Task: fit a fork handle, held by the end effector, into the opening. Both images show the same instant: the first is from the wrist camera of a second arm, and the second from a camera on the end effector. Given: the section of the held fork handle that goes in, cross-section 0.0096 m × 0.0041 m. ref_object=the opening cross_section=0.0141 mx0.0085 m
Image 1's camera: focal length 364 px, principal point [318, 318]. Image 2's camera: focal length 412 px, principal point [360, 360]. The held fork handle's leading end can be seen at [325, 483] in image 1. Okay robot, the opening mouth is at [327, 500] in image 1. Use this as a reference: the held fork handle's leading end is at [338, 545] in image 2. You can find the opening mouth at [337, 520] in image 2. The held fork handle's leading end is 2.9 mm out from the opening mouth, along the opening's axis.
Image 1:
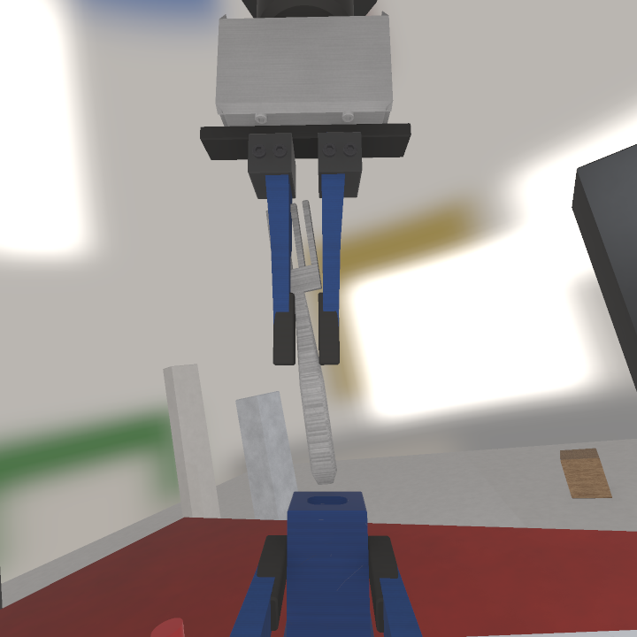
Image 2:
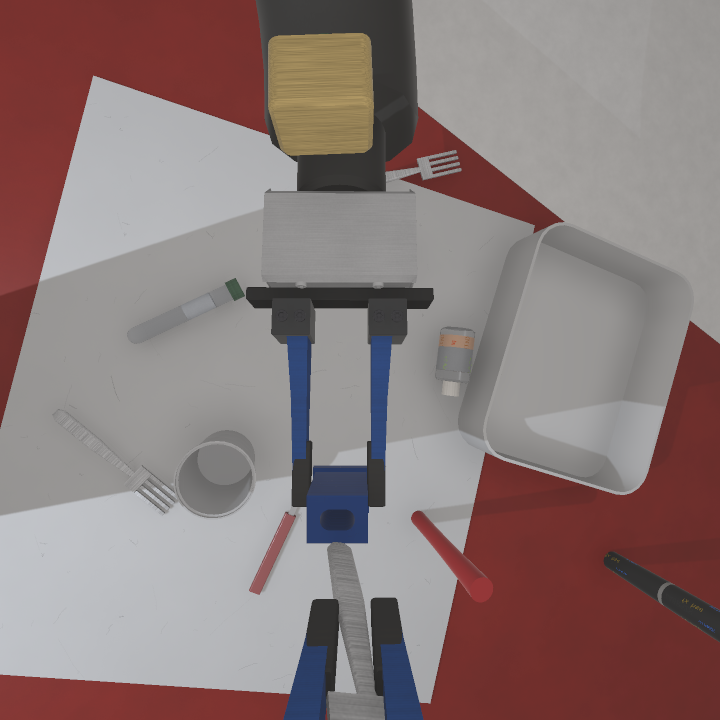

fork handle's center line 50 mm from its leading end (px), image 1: [306, 346]
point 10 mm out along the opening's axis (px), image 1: [326, 469]
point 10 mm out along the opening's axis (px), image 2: [336, 530]
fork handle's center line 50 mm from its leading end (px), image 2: [354, 632]
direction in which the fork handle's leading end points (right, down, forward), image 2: [-0.14, -0.03, 0.99]
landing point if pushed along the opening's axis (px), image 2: [338, 542]
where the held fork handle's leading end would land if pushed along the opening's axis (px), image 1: [325, 491]
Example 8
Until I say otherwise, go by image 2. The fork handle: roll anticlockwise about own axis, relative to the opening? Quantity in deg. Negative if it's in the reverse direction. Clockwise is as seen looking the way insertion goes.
-12
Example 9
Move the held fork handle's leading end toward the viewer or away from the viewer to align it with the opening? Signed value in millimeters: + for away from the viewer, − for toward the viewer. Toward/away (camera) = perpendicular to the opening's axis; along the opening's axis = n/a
-8.8
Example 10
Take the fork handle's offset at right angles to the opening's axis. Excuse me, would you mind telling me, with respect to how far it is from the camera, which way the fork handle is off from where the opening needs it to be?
Too far from the camera
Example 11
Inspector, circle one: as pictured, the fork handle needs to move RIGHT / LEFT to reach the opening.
Left
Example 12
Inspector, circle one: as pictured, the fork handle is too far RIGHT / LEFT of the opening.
Right
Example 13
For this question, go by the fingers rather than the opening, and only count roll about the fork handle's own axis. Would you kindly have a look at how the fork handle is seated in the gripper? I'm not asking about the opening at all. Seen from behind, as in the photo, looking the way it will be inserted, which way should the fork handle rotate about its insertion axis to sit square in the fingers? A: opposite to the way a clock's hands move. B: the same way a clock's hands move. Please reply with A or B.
A
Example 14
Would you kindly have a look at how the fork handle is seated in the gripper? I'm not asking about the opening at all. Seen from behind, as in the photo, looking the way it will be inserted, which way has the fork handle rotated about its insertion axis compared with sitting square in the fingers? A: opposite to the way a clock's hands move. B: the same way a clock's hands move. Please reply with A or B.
B
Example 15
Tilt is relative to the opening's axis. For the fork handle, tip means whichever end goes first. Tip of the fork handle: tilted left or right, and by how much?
Left by 8°
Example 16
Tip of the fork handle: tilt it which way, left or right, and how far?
8° to the right
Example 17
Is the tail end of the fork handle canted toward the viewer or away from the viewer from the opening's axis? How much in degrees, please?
away, 1 degree
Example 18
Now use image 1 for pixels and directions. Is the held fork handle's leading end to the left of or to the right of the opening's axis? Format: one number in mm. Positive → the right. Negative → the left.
-0.5
